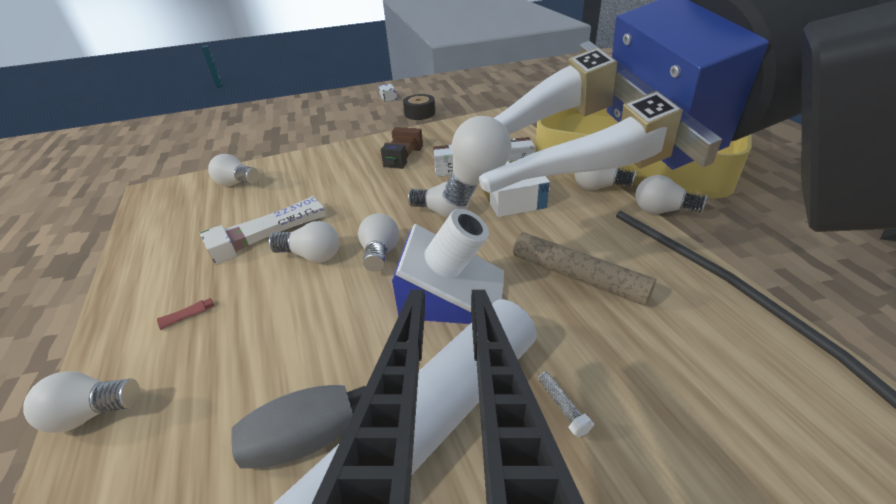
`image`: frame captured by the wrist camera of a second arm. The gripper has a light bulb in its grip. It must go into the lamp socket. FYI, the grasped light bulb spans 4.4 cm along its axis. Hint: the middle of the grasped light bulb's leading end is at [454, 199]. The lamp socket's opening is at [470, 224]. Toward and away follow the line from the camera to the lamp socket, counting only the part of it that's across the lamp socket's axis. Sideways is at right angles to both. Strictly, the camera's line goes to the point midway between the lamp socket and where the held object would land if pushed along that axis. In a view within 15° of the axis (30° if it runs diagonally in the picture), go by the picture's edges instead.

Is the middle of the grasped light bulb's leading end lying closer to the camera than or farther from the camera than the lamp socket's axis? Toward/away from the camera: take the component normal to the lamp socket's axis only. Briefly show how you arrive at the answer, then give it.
Leading end at [454, 199], lamp socket at [470, 224]
Gap along the axis ≈ 10.4 mm
Pushed straight in, it lands at [444, 213]
Its miss has a component of 6.4 px closer to the camera
Scale that way ≈ 1.08 px/mm
Offset = 6.4 / 1.08 = 5.9 mm
=> closer
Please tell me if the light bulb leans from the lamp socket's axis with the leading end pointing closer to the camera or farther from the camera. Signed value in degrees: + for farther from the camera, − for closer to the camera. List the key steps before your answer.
If it were straight, the light bulb would be seen about 58° from end-on
It's seen about 61° from end-on
Its tail end leans 61 - 58 = 3° farther from the camera, so its leading end points closer to the camera
=> -3
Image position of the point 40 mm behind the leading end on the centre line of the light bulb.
[491, 128]
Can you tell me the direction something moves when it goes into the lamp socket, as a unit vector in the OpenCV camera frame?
[-0.47, 0.63, 0.61]
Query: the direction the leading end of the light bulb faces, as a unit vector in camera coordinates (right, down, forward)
[-0.40, 0.72, 0.58]
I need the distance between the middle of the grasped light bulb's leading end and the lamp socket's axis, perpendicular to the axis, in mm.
15.2 mm
